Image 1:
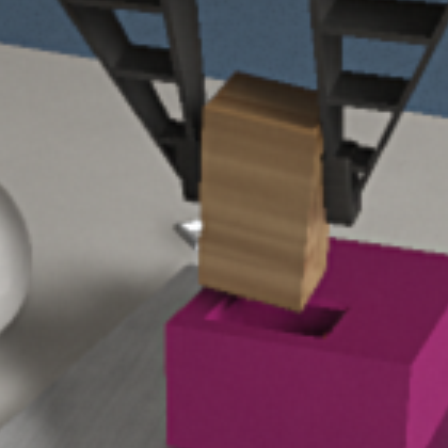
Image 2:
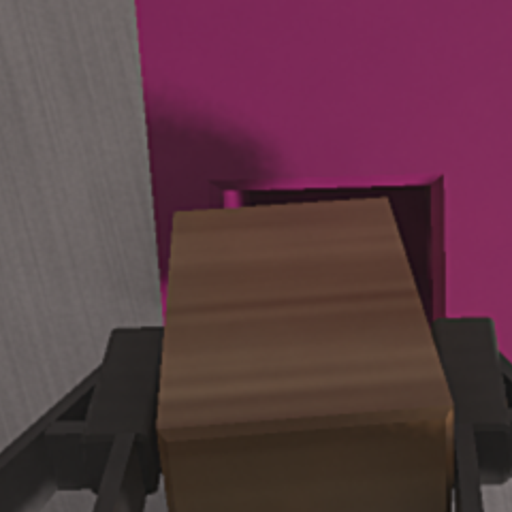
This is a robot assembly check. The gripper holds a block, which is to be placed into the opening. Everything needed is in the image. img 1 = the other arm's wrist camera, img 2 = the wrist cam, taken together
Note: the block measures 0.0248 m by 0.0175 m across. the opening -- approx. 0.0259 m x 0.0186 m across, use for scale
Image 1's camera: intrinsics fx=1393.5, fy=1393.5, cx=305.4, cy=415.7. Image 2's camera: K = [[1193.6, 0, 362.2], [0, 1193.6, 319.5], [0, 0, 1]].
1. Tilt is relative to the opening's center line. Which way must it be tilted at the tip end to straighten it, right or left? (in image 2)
right
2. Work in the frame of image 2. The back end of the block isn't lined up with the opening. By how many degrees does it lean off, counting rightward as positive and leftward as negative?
+7°
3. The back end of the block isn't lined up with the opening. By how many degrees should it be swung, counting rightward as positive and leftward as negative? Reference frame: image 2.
-7°
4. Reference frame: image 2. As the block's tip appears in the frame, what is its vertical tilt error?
Tip tilted up
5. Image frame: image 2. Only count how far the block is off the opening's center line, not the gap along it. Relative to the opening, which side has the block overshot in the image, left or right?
Left
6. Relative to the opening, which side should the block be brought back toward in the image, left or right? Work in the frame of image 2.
Right
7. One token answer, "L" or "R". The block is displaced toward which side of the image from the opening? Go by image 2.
L
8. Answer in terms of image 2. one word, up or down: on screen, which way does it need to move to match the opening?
down
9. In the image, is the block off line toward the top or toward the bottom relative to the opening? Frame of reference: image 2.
Toward the top
